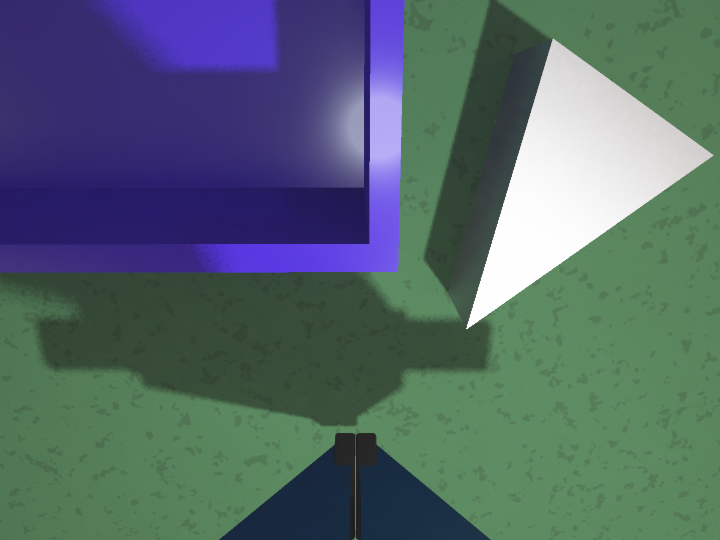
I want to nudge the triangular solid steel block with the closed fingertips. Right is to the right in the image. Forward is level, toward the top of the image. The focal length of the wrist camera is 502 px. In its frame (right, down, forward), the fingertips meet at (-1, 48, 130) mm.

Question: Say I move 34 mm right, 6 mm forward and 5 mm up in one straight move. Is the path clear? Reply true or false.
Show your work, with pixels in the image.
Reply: Path of the gripper's tip: (355, 453) to (492, 445)
Height above the table: 14 mm to 20 mm
Nothing is in the way.
Answer: true

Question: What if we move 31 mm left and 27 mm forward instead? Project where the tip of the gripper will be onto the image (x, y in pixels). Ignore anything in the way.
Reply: (228, 360)

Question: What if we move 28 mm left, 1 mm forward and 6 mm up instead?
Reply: (241, 465)

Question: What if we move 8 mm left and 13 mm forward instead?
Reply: (323, 410)

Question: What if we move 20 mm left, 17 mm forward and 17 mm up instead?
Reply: (261, 434)

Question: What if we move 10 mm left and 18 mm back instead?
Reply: (318, 509)

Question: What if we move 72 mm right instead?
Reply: (634, 452)
